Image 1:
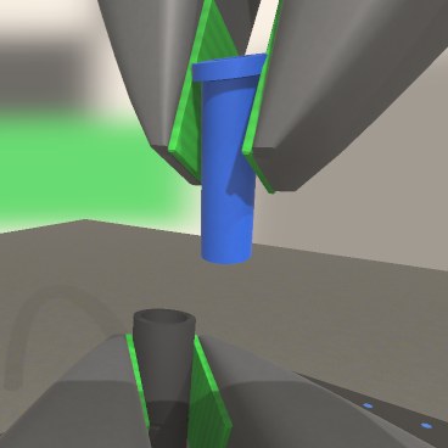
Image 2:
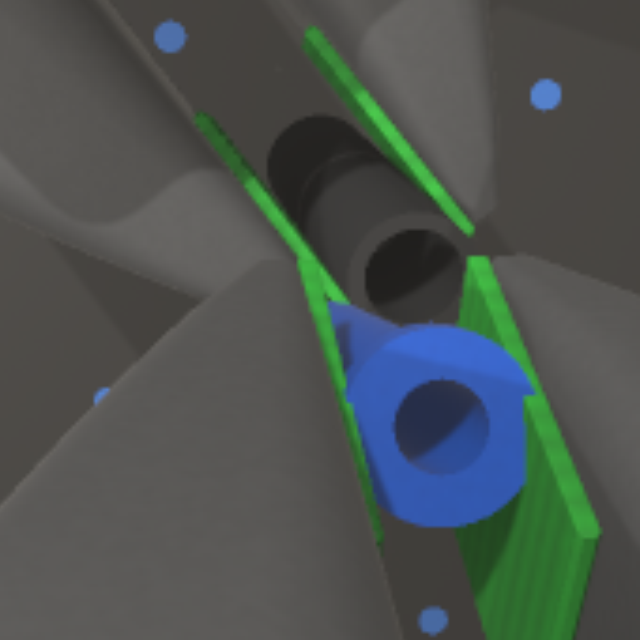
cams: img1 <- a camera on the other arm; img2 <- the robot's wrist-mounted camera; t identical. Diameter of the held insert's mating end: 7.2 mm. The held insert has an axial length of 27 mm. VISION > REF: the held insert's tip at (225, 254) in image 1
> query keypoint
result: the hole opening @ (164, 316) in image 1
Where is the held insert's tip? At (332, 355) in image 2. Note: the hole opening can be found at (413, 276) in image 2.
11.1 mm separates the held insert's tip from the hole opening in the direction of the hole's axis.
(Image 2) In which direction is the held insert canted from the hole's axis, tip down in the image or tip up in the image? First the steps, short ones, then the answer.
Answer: Tip at (332, 355)
20 mm back along its center line: (407, 404)
If it were straight, that would be at (419, 499)
The difference has a component of 89.7 px up in the image
At about 17.04 px/mm, that's 89.7 / 17.04 = 5.3 mm
Its tail end leans asin(5.3 / 20) = 15° that way, so its tip points down in the image
So: Down
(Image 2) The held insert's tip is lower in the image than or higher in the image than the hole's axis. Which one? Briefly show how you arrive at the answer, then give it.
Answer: Tip at (332, 355), hole at (413, 276)
Gap along the axis ≈ 11.1 mm
Pushed straight in, it lands at (298, 297)
Its miss has a component of 18.7 px down in the image
Scale that way ≈ 12.54 px/mm
Offset = 18.7 / 12.54 = 1.5 mm
So: Lower
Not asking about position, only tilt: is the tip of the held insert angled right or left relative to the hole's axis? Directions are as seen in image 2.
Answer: Right
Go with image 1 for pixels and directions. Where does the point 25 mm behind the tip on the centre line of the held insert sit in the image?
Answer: (231, 73)
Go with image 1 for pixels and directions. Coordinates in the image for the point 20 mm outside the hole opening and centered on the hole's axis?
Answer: (171, 194)
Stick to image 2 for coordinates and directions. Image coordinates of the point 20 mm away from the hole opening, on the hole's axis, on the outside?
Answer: (507, 385)
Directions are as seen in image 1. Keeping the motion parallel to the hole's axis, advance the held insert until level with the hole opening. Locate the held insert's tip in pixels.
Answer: (219, 324)
